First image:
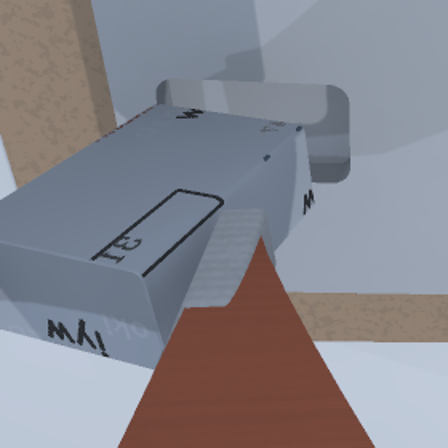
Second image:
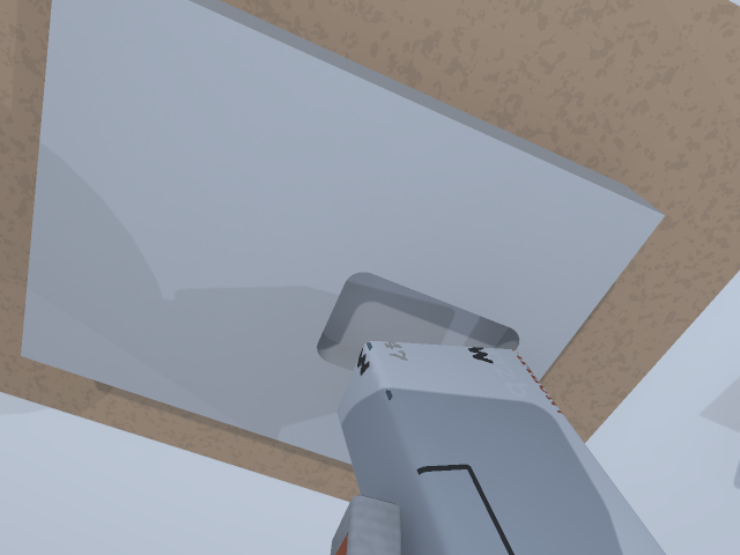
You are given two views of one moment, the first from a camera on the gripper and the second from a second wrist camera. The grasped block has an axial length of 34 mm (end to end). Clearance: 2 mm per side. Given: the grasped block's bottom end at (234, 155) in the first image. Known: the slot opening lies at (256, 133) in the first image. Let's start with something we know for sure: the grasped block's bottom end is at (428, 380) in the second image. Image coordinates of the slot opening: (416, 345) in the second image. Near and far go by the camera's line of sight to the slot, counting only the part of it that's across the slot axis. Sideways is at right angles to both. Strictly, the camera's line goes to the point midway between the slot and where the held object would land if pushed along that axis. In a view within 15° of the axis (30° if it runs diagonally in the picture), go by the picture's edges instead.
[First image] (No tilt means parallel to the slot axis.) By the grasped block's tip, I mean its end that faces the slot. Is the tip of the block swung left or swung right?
It's swung right.
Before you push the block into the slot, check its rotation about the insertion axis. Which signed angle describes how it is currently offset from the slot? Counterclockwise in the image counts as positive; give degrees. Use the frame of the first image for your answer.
+5°
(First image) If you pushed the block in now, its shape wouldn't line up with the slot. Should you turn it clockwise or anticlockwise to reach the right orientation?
Turn it clockwise.
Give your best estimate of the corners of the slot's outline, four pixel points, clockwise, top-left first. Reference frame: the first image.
(152, 77), (349, 85), (350, 183), (170, 178)
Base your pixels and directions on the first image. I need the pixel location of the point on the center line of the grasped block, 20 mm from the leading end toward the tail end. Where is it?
(145, 229)
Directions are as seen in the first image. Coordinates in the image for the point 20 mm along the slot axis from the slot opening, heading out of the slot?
(227, 205)
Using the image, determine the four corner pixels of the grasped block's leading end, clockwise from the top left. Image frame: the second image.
(365, 339), (519, 348), (479, 413), (334, 413)
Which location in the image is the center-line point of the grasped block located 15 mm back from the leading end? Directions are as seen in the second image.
(471, 466)
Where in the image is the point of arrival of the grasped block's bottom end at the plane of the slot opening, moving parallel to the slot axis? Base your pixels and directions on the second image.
(426, 350)
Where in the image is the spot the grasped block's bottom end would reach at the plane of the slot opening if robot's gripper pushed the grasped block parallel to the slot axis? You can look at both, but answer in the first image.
(244, 131)
